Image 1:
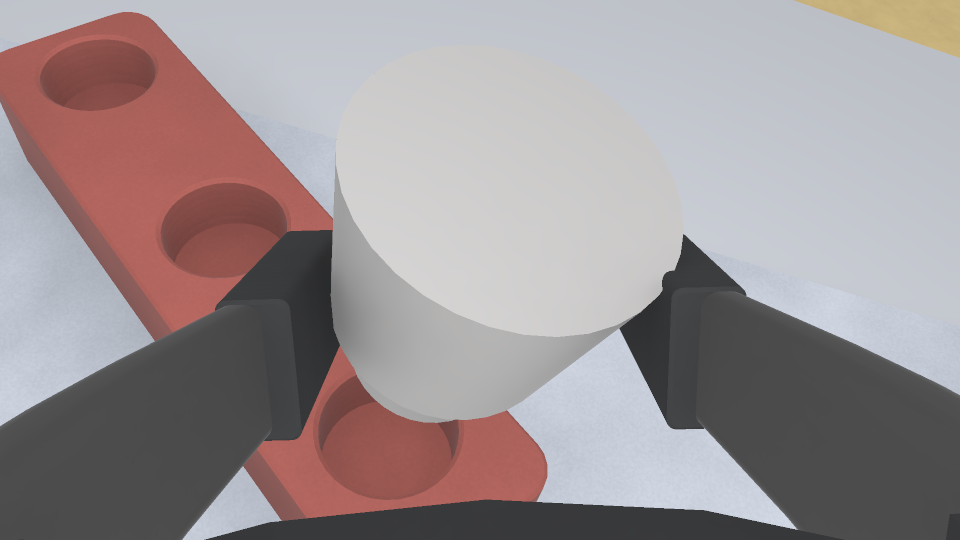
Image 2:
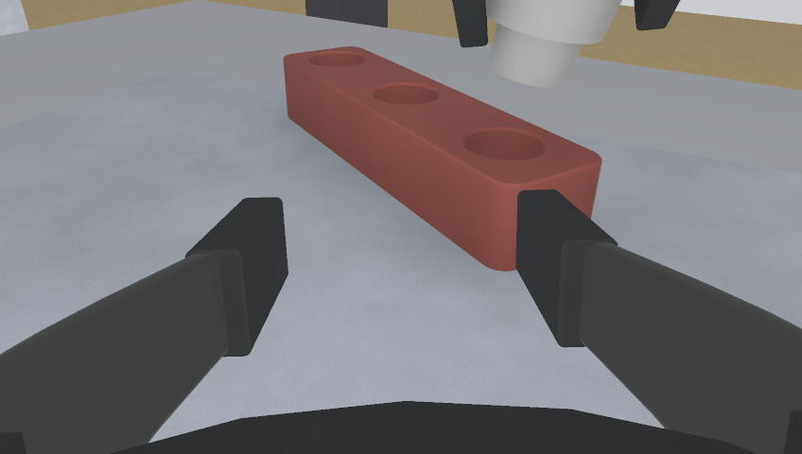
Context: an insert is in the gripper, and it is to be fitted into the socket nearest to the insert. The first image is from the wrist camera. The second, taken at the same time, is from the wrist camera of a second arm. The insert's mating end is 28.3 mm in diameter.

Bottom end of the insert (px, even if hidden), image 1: (425, 353)
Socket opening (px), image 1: (389, 426)
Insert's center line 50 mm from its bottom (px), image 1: (510, 189)
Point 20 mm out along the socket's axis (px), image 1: (393, 380)
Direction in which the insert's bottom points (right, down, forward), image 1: [-0.29, 0.53, 0.80]
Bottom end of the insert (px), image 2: (527, 71)
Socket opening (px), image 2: (504, 142)
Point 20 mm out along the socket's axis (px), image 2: (510, 87)
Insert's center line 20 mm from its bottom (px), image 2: (545, 12)
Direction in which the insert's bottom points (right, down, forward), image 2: [-0.17, 0.81, 0.56]
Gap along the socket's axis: 24.6 mm
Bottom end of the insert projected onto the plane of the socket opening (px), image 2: (519, 139)
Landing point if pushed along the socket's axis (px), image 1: (416, 413)
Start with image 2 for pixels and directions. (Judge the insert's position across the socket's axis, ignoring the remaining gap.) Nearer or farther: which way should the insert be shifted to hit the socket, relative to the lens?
Nearer
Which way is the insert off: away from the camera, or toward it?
away
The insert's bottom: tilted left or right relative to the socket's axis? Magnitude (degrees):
Left, 10°
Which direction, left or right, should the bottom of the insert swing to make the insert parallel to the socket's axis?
Right
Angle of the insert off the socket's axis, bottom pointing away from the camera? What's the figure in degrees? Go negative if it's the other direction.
2
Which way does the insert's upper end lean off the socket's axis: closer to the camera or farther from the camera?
Closer
